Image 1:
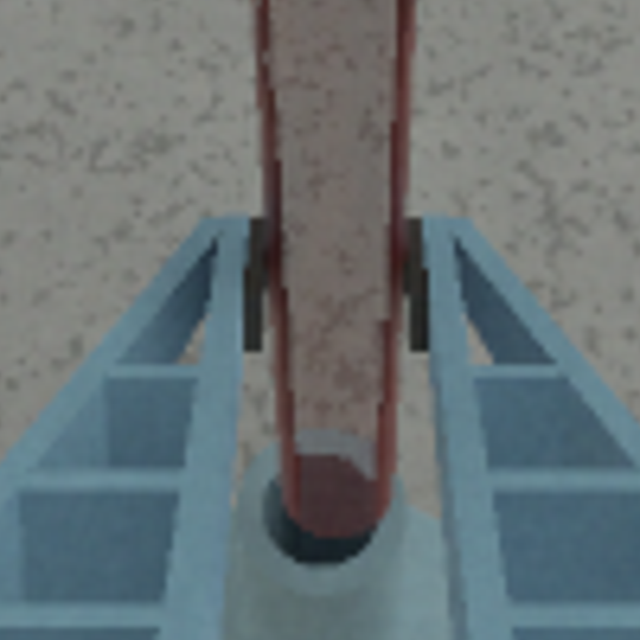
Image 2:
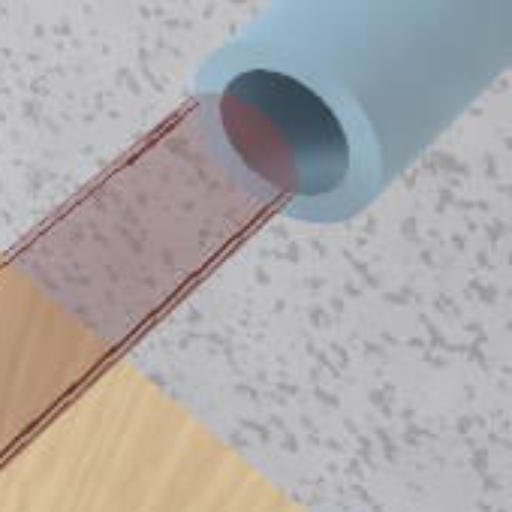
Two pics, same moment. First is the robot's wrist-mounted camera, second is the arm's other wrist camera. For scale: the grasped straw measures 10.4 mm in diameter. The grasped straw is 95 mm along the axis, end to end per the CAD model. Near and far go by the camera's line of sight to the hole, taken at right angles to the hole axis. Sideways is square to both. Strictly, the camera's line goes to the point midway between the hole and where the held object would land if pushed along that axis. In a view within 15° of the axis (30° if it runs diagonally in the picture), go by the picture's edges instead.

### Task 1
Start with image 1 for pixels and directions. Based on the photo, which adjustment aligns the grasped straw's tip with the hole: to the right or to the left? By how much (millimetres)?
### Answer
left, 1.5 mm
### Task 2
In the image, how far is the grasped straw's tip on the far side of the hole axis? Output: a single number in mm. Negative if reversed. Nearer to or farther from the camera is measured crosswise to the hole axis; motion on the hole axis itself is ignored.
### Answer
+0.1
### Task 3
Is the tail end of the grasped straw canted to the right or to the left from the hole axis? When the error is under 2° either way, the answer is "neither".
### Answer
neither
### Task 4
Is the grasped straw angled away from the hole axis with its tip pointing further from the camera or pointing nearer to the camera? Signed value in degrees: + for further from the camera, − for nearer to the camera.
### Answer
0
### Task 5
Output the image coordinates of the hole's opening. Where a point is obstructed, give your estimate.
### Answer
[321, 509]
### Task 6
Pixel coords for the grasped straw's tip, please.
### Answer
[337, 483]
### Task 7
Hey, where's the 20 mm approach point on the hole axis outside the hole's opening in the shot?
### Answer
[320, 419]
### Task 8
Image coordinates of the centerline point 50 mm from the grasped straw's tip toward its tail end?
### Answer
[335, 206]
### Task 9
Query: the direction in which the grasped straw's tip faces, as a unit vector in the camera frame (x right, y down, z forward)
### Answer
[0.00, 0.61, 0.79]
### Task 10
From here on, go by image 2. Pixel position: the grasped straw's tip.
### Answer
[235, 152]
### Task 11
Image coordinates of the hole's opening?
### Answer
[283, 132]
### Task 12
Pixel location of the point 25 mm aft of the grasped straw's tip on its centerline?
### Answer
[27, 335]
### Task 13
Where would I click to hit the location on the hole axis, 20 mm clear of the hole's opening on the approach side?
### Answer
[130, 269]
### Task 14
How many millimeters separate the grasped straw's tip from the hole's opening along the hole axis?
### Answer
5.7 mm
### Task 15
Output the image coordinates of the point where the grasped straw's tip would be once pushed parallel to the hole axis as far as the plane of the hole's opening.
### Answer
[276, 116]
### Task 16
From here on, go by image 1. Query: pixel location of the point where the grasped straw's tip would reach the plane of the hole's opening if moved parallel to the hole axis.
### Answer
[337, 507]
